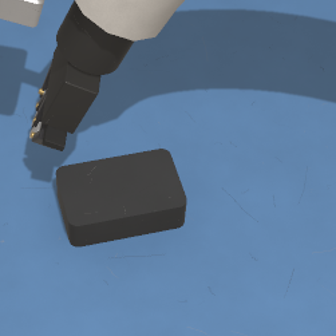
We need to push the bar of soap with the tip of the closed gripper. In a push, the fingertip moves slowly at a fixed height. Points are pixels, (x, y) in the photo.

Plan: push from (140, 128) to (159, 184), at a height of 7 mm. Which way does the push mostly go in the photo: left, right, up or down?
down

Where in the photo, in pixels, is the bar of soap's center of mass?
(120, 197)

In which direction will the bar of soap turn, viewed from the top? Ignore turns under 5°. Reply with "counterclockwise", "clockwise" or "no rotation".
clockwise
